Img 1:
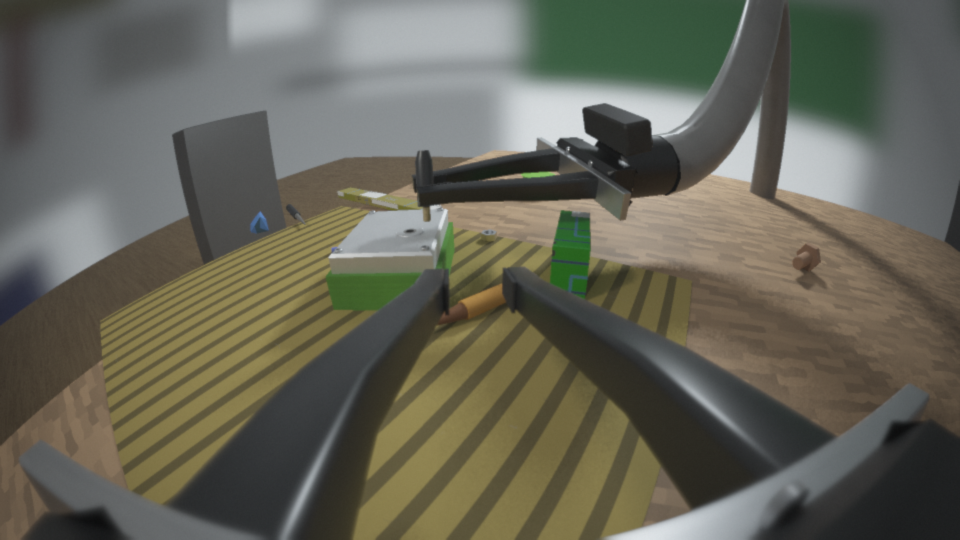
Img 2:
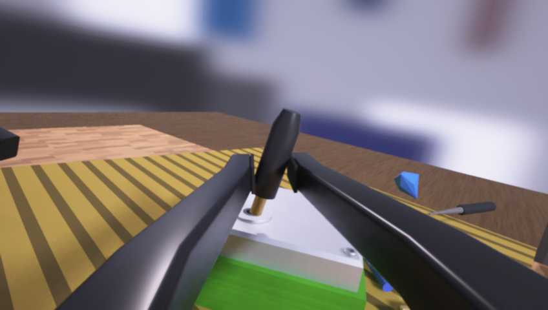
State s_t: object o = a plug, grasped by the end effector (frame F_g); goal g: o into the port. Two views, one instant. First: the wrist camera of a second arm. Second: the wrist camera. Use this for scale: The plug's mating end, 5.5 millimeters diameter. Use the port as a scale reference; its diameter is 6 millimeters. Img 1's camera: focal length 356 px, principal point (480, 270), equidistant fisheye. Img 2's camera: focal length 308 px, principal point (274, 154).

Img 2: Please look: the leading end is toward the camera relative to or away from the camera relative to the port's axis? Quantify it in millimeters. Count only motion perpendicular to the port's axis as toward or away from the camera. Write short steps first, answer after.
Img 2: leading end at (255, 214), port at (252, 211)
Img 1: leading end at (427, 221), port at (409, 231)
Let g be the gap along the axis, d the offset away from img 2's camera, and s the offset to the right in img 2
s ≈ 1.5 mm
In img 2 it looks -0.9 mm out along the axis: 0.91 g + 0.42 d = -0.9
In img 1 it looks 12.6 mm across the axis (right is positive): -1.0 d = 12.6
Solving: g = 4.8 mm, d = -12.6 mm
Answer: Toward, 12.6 mm
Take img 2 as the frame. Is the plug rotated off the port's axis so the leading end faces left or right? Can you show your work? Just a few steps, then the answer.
Leading end at (255, 214)
30 mm back along its center line: (276, 153)
If it were straight, that would be at (264, 150)
The difference has a component of 13.1 px right
At about 2.34 px/mm, that's 13.1 / 2.34 = 5.6 mm
Its rear end leans asin(5.6 / 30) = 11° that way, so its leading end points left
Answer: Left
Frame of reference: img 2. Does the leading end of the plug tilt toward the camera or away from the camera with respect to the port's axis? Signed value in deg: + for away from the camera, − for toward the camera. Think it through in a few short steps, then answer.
If it were straight, the plug would be seen about 65° from end-on
It's seen about 64° from end-on
Its rear end leans 65 - 64 = 1° toward the camera, so its leading end points away from the camera
Answer: +1
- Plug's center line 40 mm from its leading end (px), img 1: (423, 163)
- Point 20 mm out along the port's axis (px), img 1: (407, 203)
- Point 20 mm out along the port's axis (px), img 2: (257, 173)
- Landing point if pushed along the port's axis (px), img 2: (253, 224)
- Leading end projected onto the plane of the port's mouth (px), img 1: (427, 228)
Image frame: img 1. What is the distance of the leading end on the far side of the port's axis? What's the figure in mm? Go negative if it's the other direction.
+1.8
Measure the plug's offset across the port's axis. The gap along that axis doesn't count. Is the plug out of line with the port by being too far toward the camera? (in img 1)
No
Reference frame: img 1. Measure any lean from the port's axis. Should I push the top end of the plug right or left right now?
Left
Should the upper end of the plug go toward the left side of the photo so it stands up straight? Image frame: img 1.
Yes
